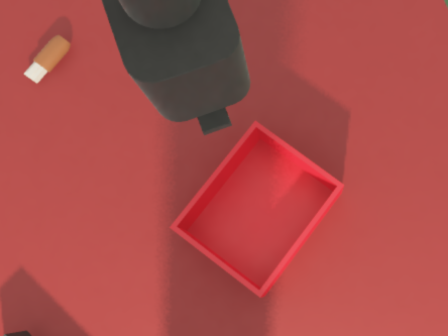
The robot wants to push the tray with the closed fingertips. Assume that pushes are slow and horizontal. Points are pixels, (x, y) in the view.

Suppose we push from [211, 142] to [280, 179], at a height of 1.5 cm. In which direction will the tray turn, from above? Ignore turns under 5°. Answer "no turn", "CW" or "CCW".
CW
